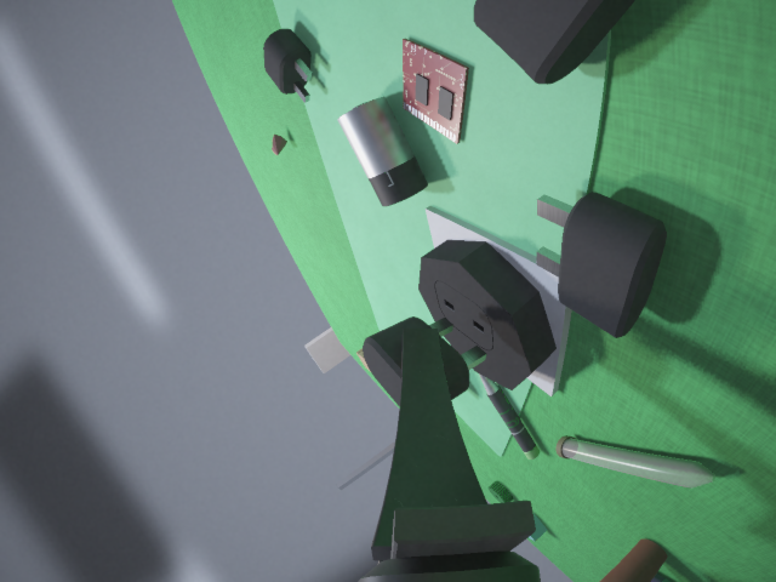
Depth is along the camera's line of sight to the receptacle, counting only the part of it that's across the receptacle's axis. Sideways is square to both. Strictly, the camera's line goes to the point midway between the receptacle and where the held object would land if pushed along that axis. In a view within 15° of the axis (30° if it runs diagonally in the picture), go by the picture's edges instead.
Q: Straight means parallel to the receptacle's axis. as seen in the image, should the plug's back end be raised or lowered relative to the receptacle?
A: it should be lowered.
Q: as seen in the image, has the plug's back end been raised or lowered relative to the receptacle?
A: it's been raised.
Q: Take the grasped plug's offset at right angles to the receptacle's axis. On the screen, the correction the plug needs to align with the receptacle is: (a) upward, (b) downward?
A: (a) upward
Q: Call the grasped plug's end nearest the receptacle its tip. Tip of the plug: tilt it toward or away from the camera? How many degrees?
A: Toward, 13°
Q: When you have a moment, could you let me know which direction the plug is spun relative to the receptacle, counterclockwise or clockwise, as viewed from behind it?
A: Clockwise
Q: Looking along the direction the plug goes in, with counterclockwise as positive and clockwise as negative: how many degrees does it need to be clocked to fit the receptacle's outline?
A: 5°
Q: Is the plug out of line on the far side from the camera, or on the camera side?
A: On the camera side, 17 mm.
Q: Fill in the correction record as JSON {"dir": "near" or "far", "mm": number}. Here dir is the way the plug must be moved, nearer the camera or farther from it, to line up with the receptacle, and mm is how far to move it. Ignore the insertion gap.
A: {"dir": "far", "mm": 17}
